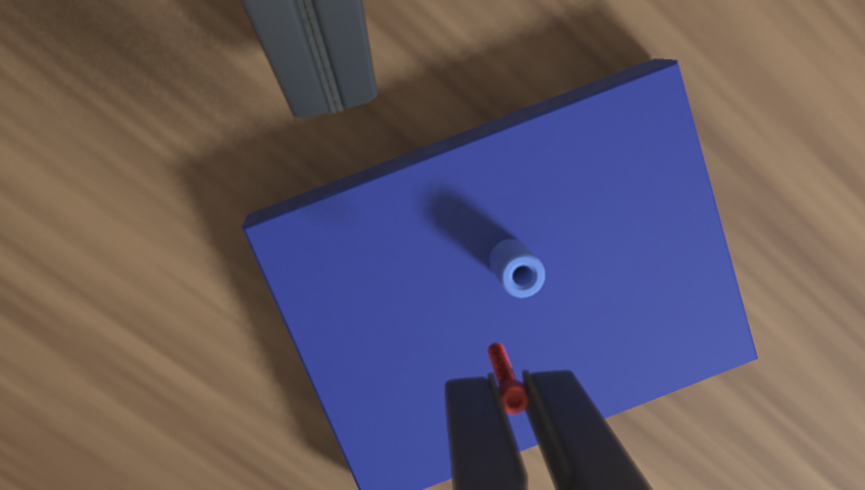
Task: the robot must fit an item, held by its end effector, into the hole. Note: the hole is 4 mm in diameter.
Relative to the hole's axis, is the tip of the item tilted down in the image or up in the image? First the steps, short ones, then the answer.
Tip at (495, 350)
10 mm back along its center line: (505, 376)
If it were straight, that would be at (507, 373)
The difference has a component of 3.0 px down in the image
At about 5.82 px/mm, that's 3.0 / 5.82 = 0.5 mm
Its tail end leans asin(0.5 / 10) = 3° that way, so its tip points up in the image
So: up
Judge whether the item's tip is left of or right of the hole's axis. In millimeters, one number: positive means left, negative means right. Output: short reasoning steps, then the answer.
Tip at (495, 350), hole at (523, 276)
Gap along the axis ≈ 11.3 mm
Pushed straight in, it lands at (484, 327)
Its miss has a component of 38.0 px left
Scale that way ≈ 5.35 px/mm
Offset = 38.0 / 5.35 = 7.1 mm
So: 7.1
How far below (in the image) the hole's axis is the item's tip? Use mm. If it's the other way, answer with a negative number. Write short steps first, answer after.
Tip at (495, 350), hole at (523, 276)
Gap along the axis ≈ 11.3 mm
Pushed straight in, it lands at (484, 327)
Its miss has a component of 49.6 px down in the image
Scale that way ≈ 5.17 px/mm
Offset = 49.6 / 5.17 = 9.6 mm
So: 9.6
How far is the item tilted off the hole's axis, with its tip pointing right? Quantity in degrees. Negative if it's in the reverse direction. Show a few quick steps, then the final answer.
Tip at (495, 350)
10 mm back along its center line: (505, 376)
If it were straight, that would be at (507, 373)
The difference has a component of 2.1 px left
At about 6.16 px/mm, that's 2.1 / 6.16 = 0.3 mm
Its tail end leans asin(0.3 / 10) = 2° that way, so its tip points right
So: 2
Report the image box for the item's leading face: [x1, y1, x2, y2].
[487, 342, 504, 358]
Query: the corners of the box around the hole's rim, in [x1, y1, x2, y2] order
[512, 266, 534, 287]
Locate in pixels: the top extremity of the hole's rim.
(523, 266)
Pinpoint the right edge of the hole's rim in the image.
(534, 276)
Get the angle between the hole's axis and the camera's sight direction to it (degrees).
21
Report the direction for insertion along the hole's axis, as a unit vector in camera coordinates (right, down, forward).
[-0.11, -0.25, 0.96]
